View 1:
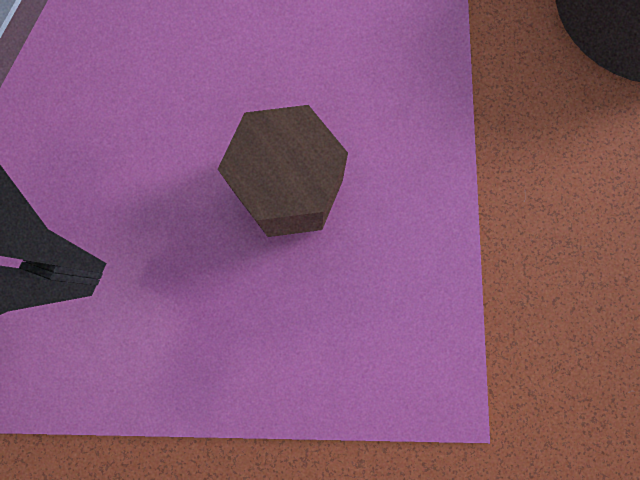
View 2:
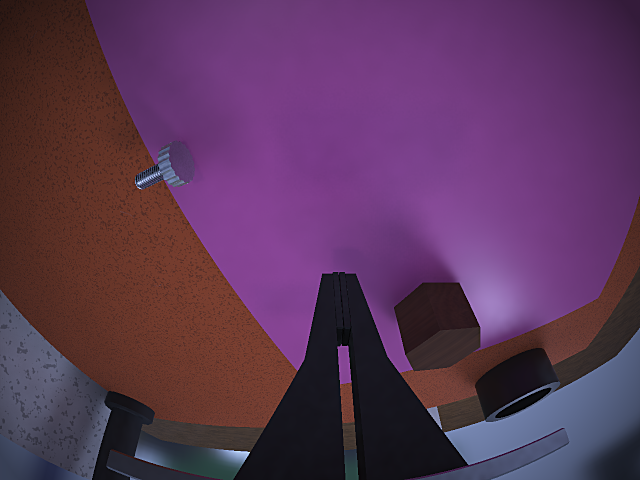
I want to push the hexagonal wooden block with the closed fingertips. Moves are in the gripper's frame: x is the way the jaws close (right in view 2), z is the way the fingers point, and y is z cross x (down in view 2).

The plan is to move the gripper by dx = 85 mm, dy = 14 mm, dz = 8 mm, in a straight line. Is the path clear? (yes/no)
yes

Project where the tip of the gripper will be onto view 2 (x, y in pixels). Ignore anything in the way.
(489, 284)

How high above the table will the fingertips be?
23 mm

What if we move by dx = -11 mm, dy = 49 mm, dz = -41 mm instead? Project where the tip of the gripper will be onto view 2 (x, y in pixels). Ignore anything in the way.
(312, 417)

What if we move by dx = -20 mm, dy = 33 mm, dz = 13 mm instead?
(295, 308)
